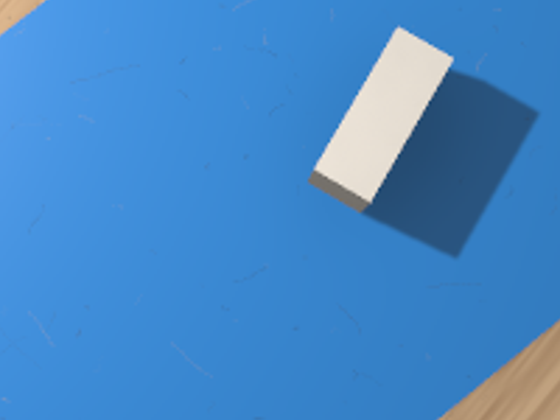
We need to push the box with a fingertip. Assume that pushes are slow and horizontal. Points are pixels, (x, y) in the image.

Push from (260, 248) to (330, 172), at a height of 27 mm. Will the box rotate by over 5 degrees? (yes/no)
no
